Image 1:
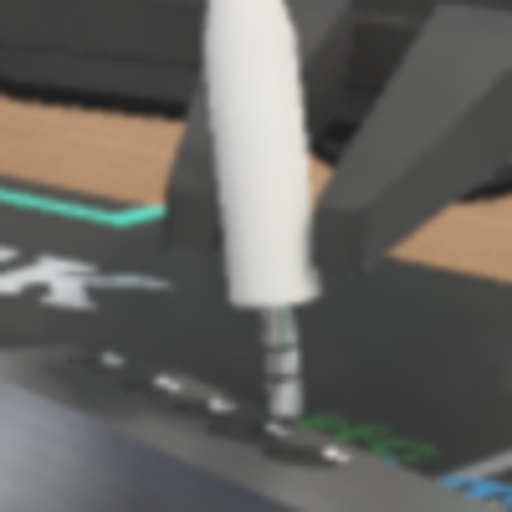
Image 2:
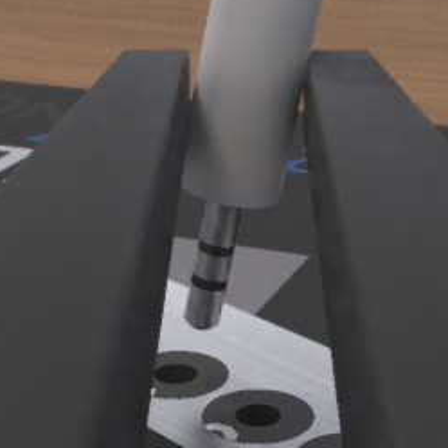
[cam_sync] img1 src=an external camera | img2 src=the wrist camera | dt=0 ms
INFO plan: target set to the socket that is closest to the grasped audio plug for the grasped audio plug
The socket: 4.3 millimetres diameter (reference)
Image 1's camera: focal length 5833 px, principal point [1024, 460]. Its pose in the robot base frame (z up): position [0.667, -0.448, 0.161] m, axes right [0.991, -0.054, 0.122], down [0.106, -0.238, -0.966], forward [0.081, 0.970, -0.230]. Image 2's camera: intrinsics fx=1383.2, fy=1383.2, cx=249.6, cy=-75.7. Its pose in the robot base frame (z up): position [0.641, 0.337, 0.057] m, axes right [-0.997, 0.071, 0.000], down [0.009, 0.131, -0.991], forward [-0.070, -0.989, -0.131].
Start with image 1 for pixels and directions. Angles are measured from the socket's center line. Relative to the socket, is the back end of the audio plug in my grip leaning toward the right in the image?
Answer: No

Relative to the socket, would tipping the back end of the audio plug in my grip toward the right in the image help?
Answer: Yes

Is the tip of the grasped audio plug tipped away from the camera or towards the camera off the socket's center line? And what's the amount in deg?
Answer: 1.9 degrees towards

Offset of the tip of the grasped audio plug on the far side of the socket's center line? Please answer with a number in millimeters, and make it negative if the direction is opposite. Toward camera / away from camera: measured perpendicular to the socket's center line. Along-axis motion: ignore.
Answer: -0.4

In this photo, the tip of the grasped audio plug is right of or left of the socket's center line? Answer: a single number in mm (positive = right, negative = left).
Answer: -2.4
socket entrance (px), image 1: [305, 456]
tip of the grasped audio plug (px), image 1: [287, 415]
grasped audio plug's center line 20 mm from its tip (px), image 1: [270, 245]
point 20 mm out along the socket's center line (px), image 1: [321, 288]
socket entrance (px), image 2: [176, 374]
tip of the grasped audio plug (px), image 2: [200, 324]
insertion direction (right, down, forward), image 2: [0.00, 0.99, 0.13]
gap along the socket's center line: 4.7 mm
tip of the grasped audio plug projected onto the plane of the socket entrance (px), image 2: [200, 371]
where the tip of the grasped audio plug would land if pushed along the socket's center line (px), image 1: [284, 455]

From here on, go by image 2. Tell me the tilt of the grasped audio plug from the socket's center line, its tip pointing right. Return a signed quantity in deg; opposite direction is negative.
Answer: -11.2

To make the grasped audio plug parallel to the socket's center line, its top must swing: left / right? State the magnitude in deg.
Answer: 11.2 degrees left
